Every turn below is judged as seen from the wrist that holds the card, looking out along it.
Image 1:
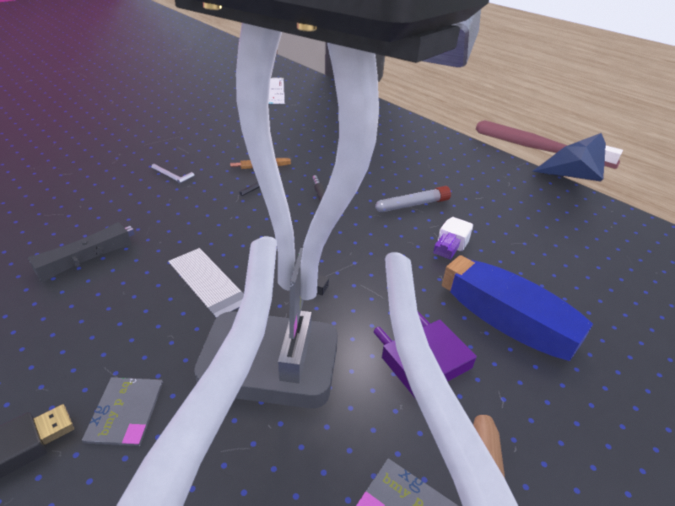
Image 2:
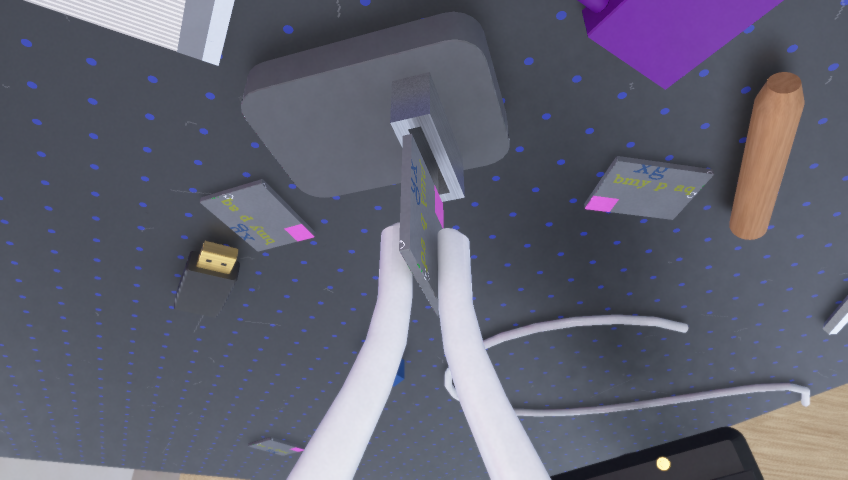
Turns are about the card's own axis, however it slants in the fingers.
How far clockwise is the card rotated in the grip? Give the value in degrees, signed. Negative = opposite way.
-29
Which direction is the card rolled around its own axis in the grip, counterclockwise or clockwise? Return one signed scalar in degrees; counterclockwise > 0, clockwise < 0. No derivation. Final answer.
+29
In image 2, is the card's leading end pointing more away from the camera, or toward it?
away
